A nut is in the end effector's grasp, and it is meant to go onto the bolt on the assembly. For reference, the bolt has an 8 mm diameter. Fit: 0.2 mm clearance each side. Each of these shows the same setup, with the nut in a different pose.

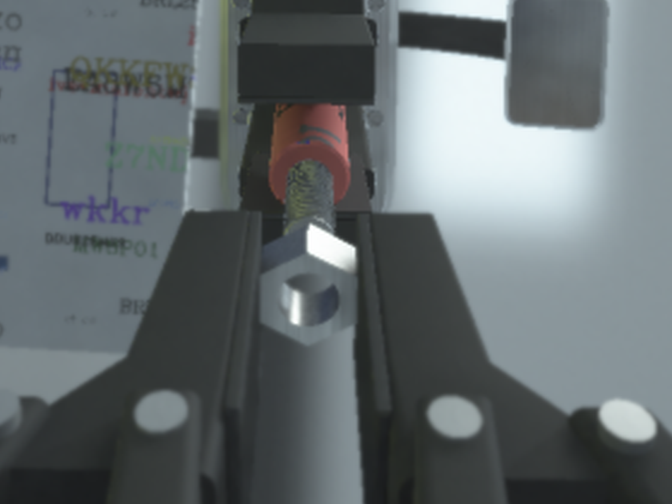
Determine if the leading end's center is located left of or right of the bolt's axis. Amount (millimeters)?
0.0 mm

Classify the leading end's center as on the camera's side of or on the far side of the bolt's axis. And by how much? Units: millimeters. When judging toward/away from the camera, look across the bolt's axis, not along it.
0.0 mm
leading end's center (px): [308, 268]

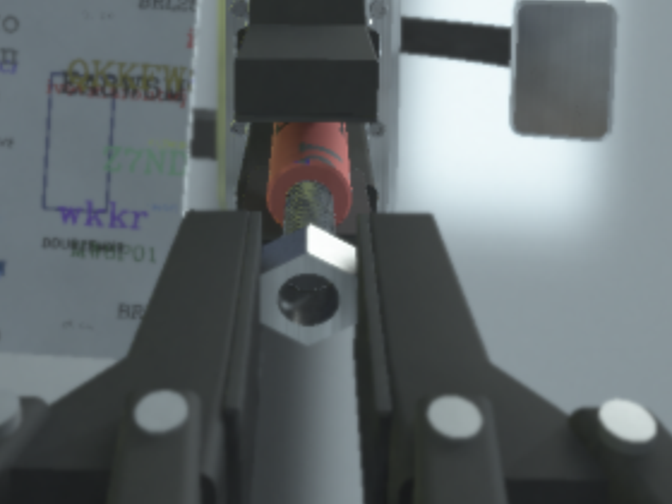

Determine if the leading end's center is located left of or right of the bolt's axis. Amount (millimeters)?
0.0 mm

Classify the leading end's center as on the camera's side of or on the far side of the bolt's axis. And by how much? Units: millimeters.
camera's side, 0.1 mm
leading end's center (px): [308, 268]

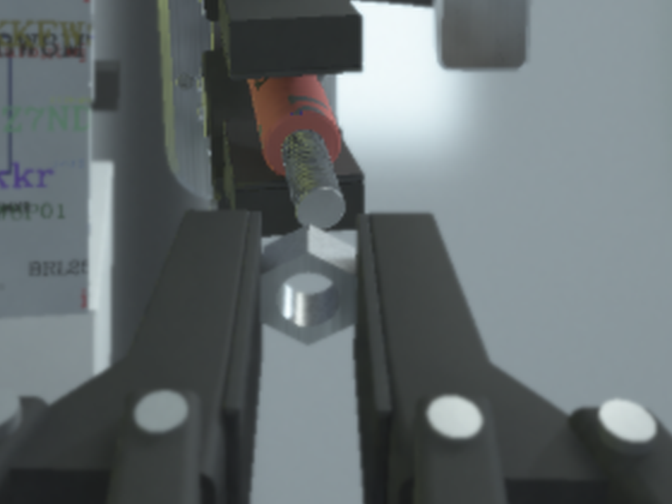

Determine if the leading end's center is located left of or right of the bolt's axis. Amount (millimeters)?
left, 3.9 mm

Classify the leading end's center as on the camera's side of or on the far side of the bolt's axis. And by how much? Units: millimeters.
far side, 0.5 mm
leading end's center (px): [308, 268]

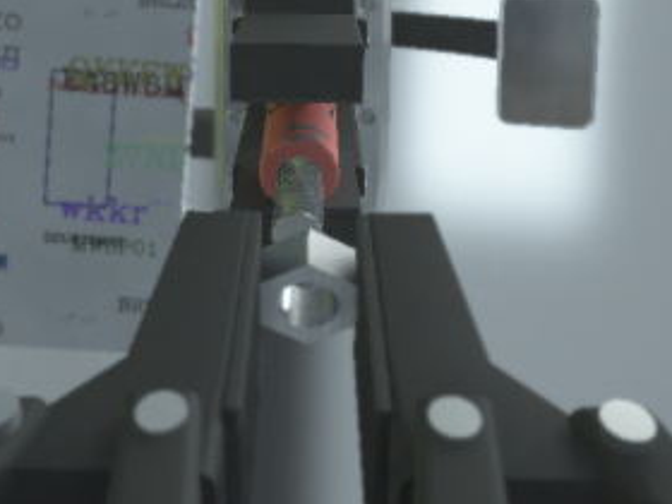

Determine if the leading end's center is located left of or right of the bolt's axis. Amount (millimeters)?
right, 1.8 mm

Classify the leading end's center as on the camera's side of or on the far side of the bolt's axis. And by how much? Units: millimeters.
camera's side, 1.2 mm
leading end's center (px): [308, 267]

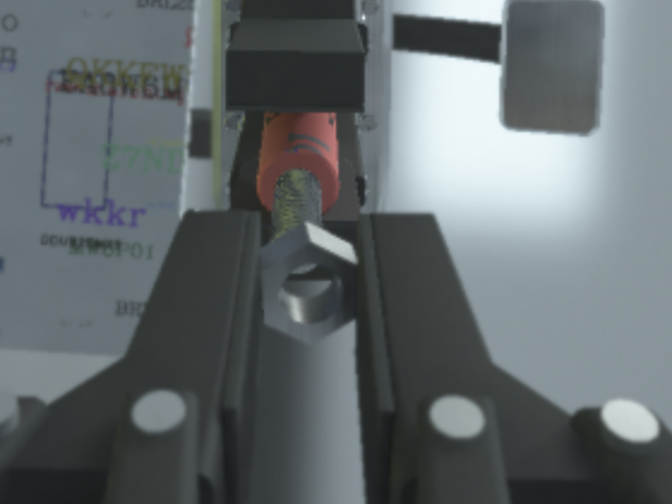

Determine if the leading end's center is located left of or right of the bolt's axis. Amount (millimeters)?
right, 1.5 mm

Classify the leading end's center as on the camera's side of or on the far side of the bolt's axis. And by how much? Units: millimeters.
0.0 mm
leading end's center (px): [305, 270]

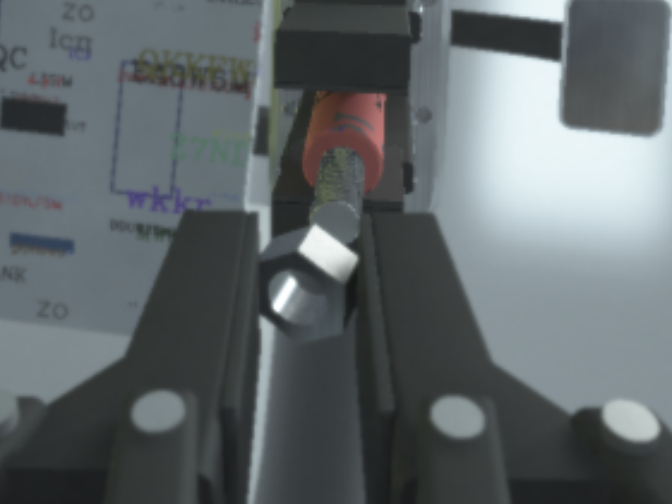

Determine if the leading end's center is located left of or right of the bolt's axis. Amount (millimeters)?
left, 1.9 mm

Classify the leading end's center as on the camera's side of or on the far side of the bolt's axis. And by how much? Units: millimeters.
far side, 1.9 mm
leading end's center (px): [314, 269]

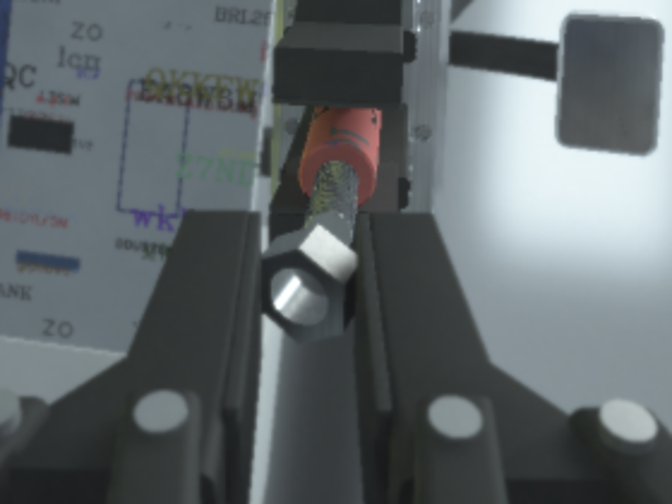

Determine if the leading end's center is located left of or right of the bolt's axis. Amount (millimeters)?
left, 0.5 mm

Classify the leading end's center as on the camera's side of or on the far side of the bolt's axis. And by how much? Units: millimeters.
camera's side, 2.3 mm
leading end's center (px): [318, 269]
